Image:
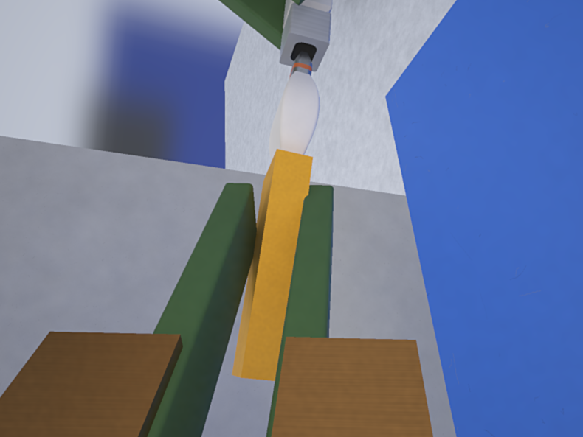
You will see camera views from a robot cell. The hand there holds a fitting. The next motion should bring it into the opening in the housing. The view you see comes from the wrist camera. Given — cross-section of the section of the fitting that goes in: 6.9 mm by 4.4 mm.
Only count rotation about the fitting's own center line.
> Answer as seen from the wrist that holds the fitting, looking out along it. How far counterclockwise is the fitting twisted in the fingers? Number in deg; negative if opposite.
-17
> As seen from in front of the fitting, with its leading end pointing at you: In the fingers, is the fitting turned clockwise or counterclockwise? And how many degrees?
Counterclockwise, 17 deg
